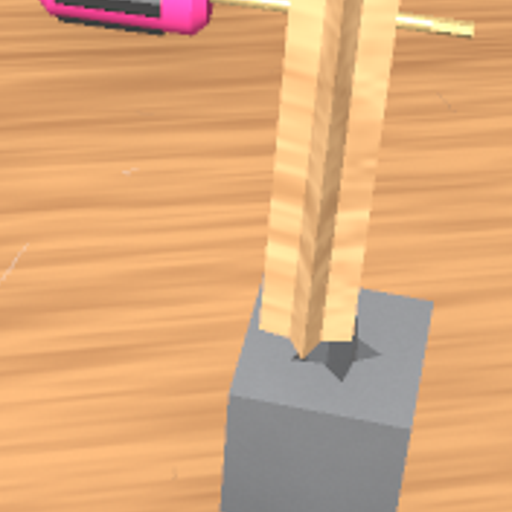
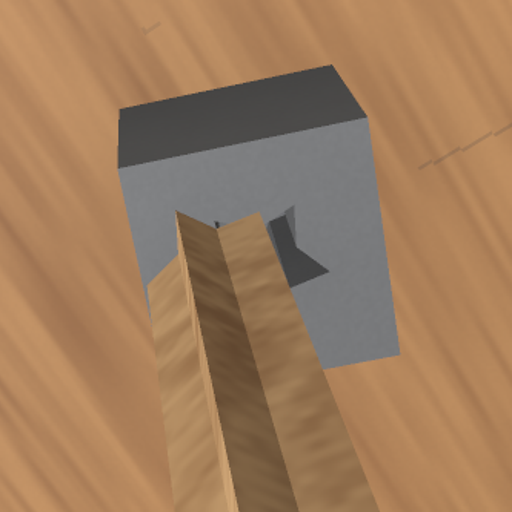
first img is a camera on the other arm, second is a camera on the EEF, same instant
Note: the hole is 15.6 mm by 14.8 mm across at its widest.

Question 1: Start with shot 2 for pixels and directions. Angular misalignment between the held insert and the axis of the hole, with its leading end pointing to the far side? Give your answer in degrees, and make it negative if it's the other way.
0

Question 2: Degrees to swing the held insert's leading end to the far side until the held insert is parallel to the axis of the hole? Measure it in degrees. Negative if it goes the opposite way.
0

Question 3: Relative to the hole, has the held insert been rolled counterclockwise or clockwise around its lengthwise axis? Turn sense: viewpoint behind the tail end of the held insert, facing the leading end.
Clockwise

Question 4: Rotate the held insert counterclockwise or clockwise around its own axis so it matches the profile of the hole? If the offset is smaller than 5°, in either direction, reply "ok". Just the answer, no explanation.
Counterclockwise

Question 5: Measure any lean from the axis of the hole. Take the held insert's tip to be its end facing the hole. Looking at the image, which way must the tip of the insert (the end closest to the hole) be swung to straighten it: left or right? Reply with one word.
right

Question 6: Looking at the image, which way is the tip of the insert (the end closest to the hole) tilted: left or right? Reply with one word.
left

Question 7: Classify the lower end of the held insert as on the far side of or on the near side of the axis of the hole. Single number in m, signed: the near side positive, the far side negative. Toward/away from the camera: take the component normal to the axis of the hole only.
0.0047

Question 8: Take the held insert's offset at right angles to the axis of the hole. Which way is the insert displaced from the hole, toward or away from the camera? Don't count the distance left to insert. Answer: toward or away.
toward
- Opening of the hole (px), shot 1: [334, 346]
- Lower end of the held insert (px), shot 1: [307, 324]
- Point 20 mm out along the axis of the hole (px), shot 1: [345, 262]
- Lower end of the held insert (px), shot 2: [214, 266]
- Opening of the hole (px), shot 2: [263, 264]
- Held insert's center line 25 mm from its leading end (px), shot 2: [236, 347]
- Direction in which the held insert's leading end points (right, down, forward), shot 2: [-0.03, -0.43, 0.90]
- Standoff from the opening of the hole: 0.0102 m
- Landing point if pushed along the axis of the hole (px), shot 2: [209, 238]
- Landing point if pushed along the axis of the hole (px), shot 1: [302, 366]
